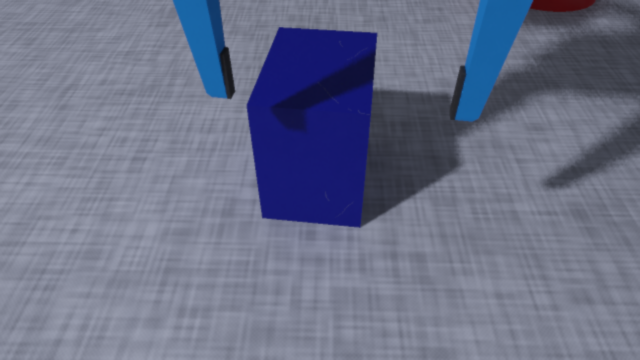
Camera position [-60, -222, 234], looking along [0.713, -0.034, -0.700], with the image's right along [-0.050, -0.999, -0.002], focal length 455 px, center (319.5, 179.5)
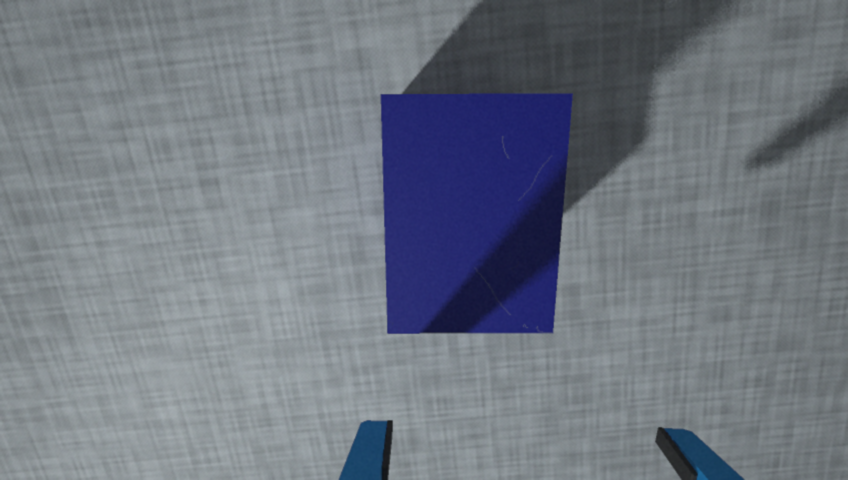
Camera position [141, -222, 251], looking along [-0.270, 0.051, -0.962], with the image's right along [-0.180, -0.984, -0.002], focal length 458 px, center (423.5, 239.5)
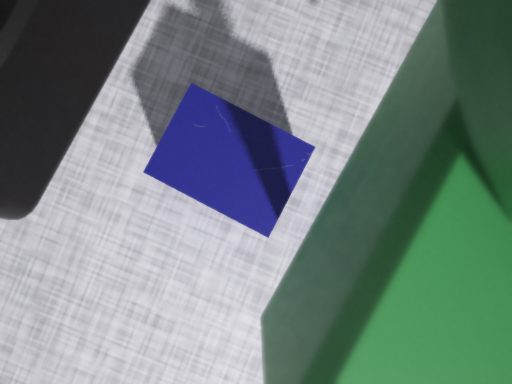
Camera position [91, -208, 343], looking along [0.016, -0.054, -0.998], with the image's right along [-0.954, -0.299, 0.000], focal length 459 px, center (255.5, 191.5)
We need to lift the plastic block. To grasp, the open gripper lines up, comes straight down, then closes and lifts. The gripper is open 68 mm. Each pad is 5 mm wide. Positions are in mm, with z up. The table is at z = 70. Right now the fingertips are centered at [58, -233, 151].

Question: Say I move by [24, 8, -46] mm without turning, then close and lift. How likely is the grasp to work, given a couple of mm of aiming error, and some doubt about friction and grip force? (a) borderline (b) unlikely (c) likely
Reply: c

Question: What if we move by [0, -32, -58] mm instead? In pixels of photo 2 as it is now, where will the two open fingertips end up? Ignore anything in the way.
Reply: [487, 310] and [667, 315]

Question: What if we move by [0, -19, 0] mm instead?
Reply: [466, 415] and [731, 422]

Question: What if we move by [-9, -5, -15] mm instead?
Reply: [418, 416] and [649, 422]
